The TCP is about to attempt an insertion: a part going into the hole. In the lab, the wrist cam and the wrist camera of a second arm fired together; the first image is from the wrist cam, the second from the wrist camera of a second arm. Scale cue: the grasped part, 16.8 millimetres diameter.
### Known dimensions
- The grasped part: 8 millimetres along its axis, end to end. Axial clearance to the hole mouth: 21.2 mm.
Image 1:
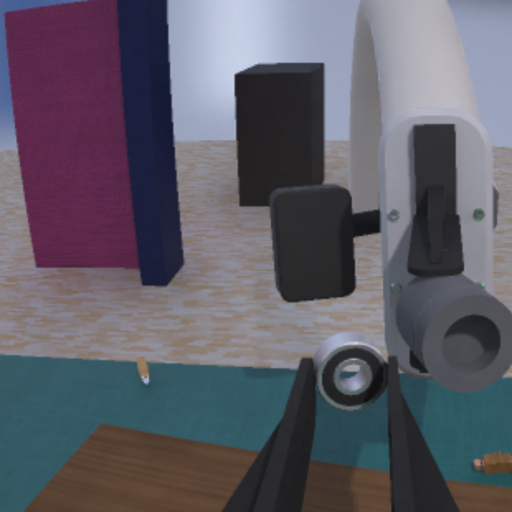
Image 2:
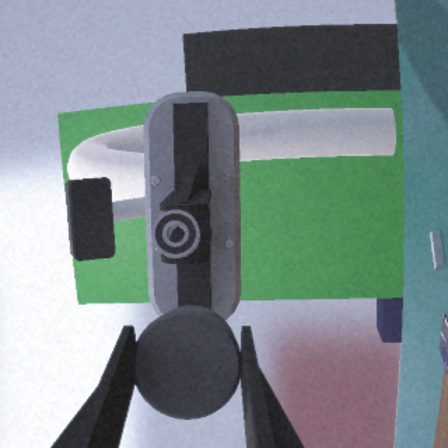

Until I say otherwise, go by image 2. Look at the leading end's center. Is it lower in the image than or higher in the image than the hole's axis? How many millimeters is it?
Higher, 38.6 mm
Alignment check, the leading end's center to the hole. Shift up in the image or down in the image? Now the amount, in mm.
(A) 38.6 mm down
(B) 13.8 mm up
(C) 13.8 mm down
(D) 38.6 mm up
A
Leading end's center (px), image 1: (347, 365)
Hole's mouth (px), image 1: (471, 344)
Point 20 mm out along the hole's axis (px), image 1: (497, 370)
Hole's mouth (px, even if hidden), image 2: (191, 351)
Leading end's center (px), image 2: (175, 233)
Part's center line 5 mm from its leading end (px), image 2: (176, 234)
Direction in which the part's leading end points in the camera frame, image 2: [-0.01, 0.06, -1.00]
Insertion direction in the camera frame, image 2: [-0.01, 0.06, -1.00]
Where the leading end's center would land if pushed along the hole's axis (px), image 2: (171, 227)
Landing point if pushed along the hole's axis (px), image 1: (334, 337)
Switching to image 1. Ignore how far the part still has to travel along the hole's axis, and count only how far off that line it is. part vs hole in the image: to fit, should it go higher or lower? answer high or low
low
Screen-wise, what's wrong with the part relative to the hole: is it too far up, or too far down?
It's too far up on the screen.
